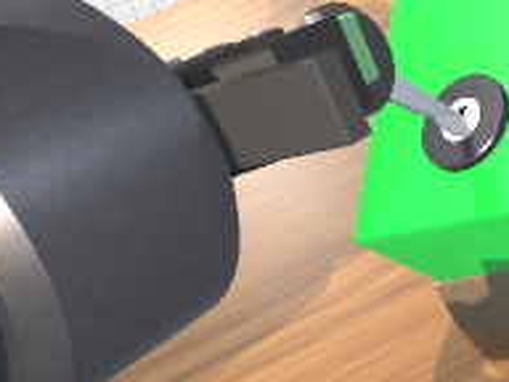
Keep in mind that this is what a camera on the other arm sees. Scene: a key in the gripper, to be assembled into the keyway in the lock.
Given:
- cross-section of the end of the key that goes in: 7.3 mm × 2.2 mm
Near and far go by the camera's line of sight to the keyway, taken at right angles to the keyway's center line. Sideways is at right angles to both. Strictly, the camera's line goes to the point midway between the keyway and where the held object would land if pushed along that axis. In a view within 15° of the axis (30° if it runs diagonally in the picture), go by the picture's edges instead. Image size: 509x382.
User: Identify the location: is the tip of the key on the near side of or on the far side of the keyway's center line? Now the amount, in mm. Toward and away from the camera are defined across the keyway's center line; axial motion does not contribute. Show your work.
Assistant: Leading end at (464, 131), keyway at (460, 119)
Gap along the axis ≈ 0.2 mm
Pushed straight in, it lands at (465, 132)
Its miss has a component of 11.0 px to the near side
Scale that way ≈ 2.47 px/mm
Offset = 11.0 / 2.47 = 4.5 mm
Answer: Near side, 4.5 mm

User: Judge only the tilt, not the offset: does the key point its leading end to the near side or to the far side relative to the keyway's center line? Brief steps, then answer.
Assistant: If it were straight, the key would be seen about 48° from end-on
It's seen about 52° from end-on
Its tail end leans 52 - 48 = 4° to the far side, so its leading end points to the near side
Answer: Near side

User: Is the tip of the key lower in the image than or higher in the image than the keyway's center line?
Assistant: Lower
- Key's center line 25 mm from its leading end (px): (396, 90)
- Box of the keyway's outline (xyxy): [455, 105, 466, 133]
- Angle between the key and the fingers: 48°
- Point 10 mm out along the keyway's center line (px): (437, 102)
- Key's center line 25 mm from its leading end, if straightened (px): (401, 88)
